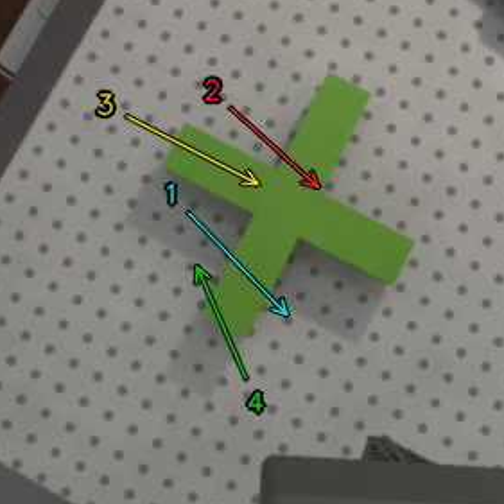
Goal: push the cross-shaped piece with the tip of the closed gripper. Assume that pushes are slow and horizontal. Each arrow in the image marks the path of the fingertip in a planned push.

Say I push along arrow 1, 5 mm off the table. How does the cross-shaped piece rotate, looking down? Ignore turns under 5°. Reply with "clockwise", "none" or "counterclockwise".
counterclockwise
